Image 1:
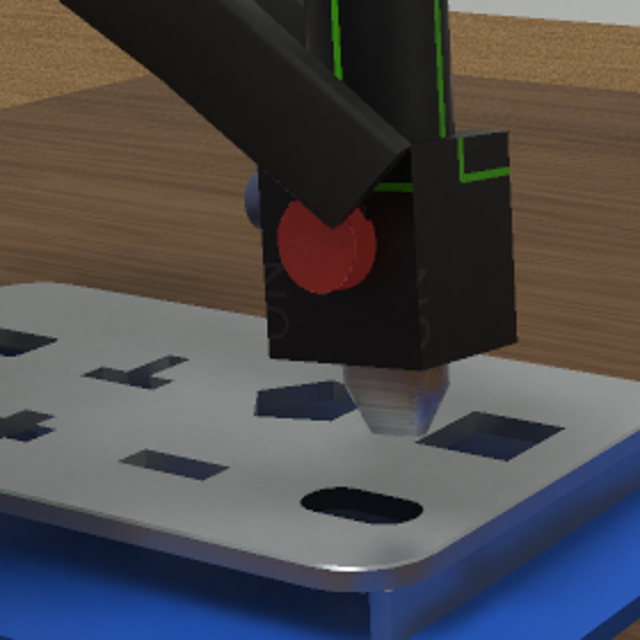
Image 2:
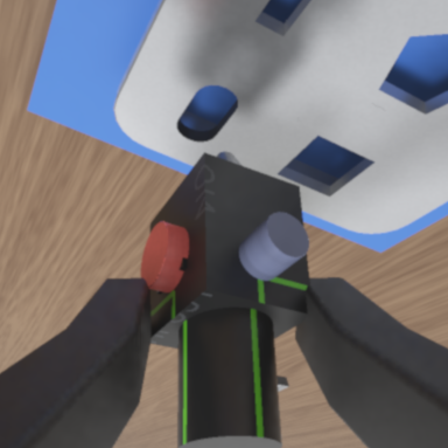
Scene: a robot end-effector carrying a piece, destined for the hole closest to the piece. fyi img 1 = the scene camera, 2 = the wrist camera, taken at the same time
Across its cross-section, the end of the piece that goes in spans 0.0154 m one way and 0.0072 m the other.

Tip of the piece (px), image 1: (398, 432)
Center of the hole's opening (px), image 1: (361, 505)
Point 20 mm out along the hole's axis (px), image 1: (355, 359)
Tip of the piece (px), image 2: (219, 164)
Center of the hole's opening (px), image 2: (206, 115)
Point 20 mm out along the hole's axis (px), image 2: (195, 192)
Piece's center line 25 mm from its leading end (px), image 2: (222, 265)
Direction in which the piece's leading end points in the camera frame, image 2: [0.01, -0.90, 0.43]
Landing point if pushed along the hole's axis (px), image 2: (223, 132)
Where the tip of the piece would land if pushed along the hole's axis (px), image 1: (401, 495)
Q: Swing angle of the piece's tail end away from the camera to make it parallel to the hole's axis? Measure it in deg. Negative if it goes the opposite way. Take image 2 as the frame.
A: 3
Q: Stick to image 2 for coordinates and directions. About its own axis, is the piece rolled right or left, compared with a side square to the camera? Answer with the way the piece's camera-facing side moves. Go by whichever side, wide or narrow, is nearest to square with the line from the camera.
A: Right
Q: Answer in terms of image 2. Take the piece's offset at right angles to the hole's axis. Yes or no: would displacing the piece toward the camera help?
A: Yes
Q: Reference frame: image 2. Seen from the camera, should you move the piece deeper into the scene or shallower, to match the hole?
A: Shallower
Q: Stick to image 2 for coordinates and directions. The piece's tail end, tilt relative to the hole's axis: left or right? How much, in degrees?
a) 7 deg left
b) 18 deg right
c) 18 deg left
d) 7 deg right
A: d
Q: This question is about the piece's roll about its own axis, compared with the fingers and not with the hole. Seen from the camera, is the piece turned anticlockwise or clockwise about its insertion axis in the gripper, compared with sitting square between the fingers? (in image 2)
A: Clockwise
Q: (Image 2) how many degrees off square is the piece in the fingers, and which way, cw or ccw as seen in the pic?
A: 27° cw
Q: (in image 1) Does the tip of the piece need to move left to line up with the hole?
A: Yes
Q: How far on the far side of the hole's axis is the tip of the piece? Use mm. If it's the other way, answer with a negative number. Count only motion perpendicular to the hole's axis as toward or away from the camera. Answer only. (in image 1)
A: 3.1
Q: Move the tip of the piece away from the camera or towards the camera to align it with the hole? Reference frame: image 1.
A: Towards
